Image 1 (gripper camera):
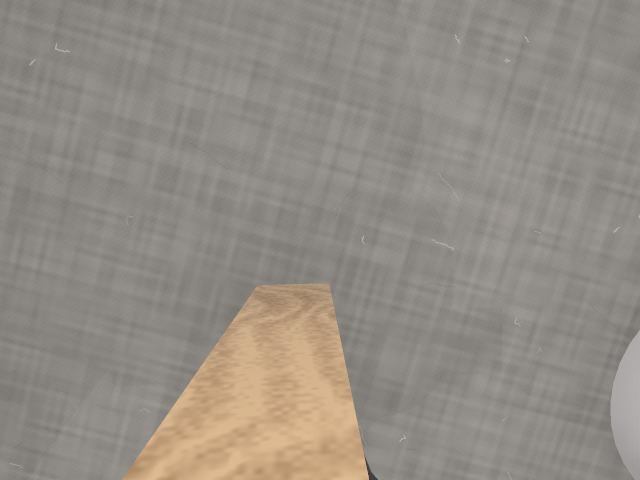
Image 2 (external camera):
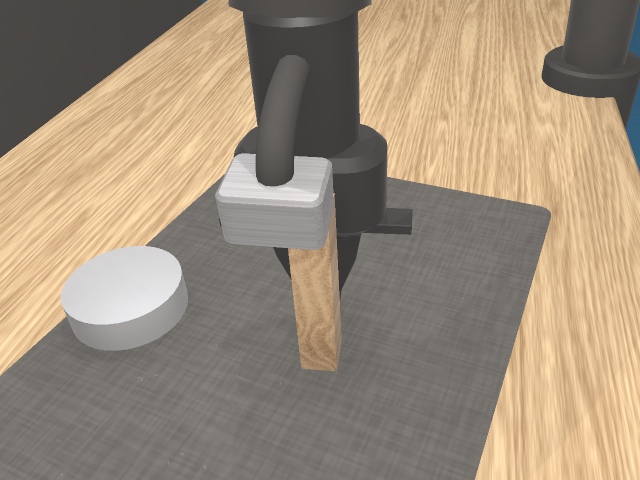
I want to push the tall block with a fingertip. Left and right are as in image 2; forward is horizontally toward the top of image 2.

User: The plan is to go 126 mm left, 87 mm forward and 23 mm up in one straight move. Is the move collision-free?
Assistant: Yes.
